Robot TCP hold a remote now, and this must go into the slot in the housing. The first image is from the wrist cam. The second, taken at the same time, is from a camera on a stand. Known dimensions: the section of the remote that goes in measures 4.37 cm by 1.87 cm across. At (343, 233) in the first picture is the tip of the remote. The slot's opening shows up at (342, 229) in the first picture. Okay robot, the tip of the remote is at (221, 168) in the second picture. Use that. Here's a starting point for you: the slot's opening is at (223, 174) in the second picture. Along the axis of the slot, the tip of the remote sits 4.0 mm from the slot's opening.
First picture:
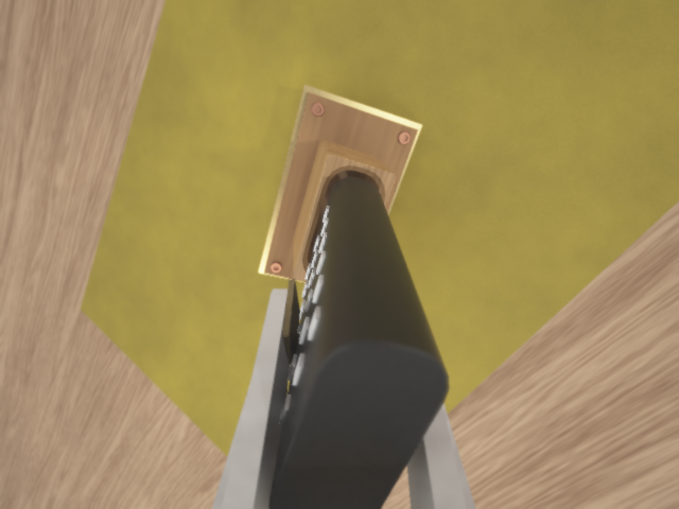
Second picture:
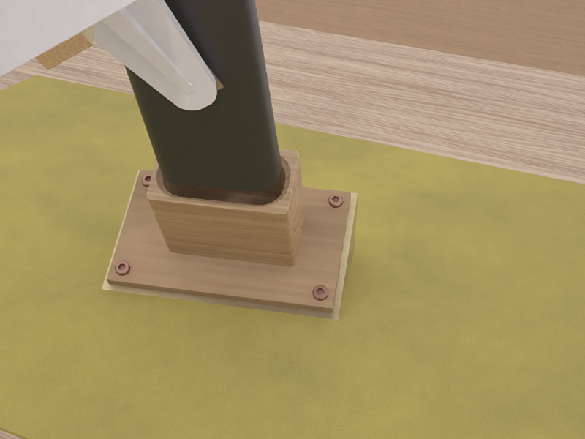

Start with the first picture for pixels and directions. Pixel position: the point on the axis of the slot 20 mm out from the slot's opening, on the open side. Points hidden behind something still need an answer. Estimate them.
(349, 249)

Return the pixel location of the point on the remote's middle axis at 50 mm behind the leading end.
(345, 304)

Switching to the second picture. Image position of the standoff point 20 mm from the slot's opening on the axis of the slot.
(215, 142)

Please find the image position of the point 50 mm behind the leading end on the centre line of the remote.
(195, 66)

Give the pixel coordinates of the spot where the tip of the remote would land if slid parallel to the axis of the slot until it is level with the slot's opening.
(222, 174)

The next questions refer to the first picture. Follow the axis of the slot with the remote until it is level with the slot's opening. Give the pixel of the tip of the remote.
(342, 229)

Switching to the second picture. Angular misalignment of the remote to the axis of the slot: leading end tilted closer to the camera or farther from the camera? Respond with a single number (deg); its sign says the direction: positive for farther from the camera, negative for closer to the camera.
-6

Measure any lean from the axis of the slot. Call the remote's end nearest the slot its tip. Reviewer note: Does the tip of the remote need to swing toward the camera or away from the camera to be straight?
The tip needs to swing 6° away from the camera.

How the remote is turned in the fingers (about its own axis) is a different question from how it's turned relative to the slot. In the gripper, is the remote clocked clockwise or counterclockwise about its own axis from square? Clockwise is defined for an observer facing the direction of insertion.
clockwise

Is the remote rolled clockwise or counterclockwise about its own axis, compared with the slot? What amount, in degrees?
0°

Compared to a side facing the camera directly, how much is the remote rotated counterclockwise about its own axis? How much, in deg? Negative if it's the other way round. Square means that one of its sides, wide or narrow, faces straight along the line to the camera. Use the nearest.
-24
